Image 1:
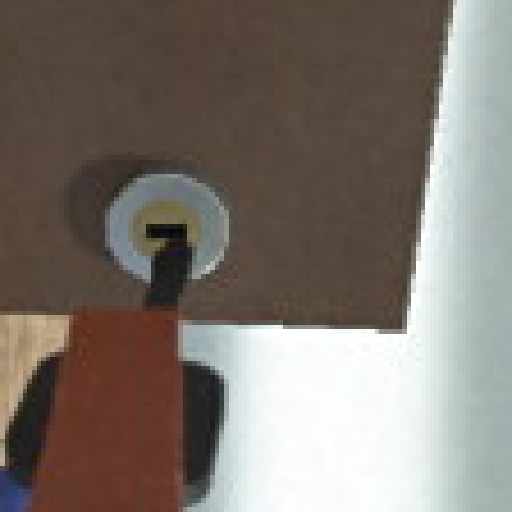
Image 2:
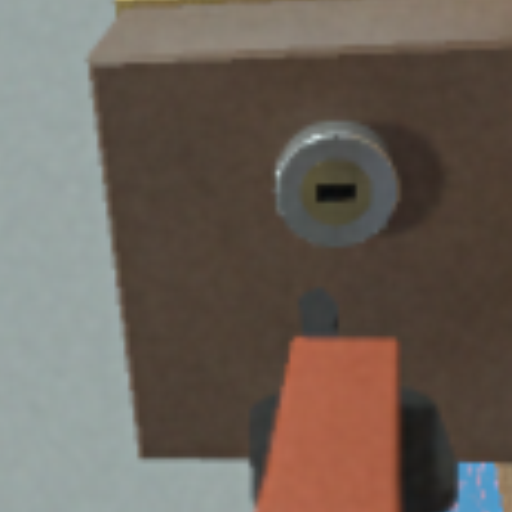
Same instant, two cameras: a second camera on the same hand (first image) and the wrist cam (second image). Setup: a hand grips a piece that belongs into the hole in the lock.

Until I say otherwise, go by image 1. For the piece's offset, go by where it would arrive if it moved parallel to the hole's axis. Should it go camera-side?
No.
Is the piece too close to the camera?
Yes.
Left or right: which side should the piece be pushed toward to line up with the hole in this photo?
left
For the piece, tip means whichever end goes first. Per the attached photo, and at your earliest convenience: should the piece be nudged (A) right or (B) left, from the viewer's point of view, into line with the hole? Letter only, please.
B
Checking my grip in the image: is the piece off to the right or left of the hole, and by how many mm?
Right, 2.0 mm
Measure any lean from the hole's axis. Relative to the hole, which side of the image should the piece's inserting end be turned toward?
Left
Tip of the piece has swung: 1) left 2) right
2
